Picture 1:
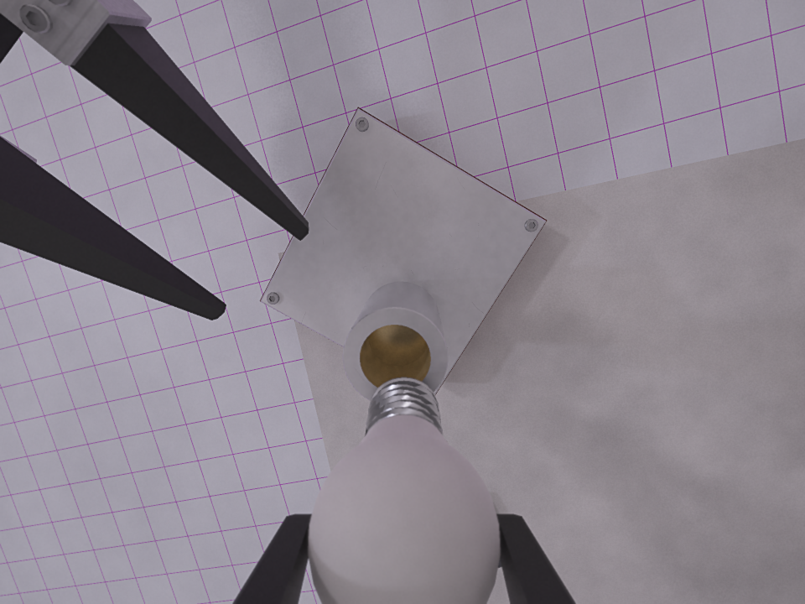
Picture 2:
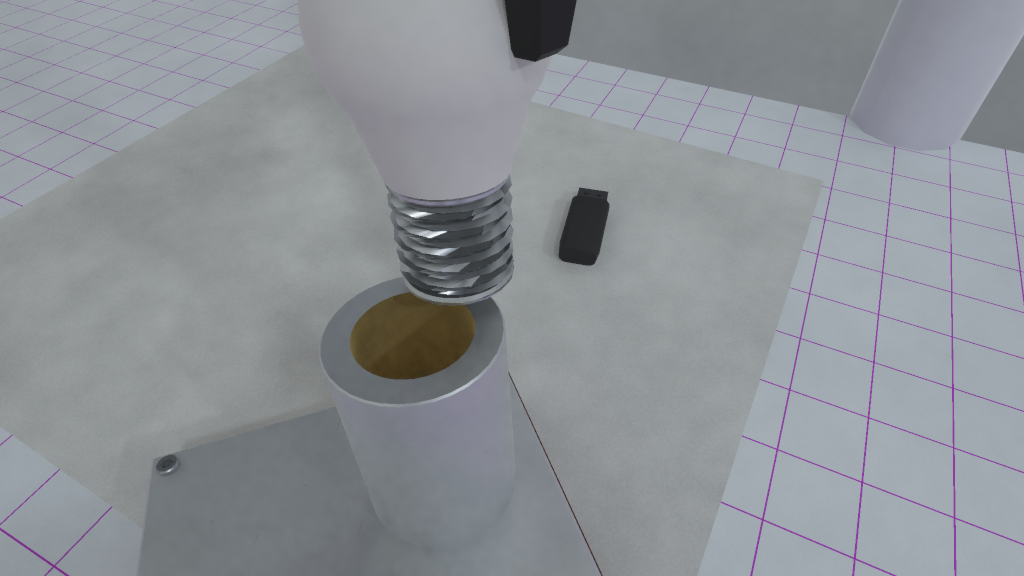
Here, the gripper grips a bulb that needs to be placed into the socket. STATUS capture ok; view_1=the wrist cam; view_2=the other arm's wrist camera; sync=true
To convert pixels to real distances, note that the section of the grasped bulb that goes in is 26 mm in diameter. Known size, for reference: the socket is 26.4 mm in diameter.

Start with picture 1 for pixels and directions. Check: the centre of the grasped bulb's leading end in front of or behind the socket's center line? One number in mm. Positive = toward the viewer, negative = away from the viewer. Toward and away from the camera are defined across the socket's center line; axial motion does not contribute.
-17.2
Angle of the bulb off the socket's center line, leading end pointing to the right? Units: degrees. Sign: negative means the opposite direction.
-2
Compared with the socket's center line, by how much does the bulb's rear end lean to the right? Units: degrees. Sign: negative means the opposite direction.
2
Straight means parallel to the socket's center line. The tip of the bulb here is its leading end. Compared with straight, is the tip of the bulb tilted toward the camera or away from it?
The tip is tilted 3° toward the camera.
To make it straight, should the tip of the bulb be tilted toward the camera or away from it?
The tip should be tilted 3° away from the camera.
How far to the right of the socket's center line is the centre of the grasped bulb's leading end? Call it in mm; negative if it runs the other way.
5.0
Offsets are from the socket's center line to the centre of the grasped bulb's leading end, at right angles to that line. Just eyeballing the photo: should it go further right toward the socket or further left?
It should go further left.
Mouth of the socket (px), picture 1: [395, 359]
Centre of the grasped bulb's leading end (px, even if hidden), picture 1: [404, 407]
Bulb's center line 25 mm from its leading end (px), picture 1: [404, 450]
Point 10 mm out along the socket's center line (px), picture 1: [393, 369]
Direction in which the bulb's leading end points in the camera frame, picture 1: [0.00, -0.24, 0.97]
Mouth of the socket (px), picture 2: [412, 331]
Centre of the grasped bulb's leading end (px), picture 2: [458, 273]
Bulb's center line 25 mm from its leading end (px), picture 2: [447, 173]
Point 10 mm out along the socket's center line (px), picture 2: [405, 296]
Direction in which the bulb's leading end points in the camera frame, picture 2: [0.04, 0.80, 0.60]
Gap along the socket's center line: 2.9 mm
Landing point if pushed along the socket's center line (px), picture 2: [460, 283]
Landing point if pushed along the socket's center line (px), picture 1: [404, 403]
